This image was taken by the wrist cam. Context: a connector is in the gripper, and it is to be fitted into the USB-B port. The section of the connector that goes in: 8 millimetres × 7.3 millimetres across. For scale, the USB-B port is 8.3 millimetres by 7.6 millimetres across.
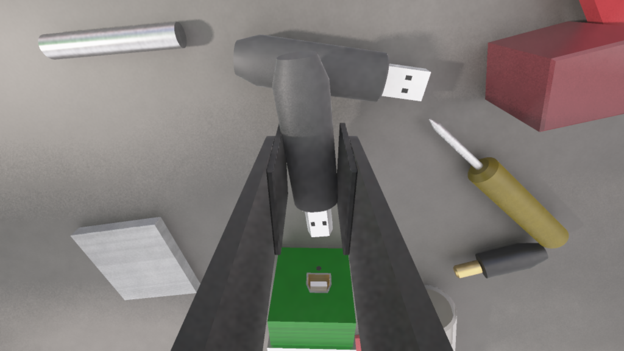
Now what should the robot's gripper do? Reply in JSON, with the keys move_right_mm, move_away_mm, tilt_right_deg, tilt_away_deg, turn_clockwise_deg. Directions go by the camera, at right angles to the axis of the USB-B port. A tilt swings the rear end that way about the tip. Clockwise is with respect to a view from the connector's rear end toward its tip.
{"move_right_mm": -0.2, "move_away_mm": 1.8, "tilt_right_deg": 7, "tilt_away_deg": 2, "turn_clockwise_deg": 0}

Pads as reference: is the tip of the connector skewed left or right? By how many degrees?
7° right

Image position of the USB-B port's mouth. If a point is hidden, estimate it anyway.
[318, 282]

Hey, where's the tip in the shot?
[320, 228]

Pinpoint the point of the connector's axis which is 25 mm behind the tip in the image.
[311, 163]

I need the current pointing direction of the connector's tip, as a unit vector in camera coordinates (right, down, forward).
[0.11, 0.83, 0.55]

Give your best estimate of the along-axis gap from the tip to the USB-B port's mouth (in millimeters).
29.3

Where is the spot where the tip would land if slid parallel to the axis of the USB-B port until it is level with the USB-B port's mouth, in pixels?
[319, 286]
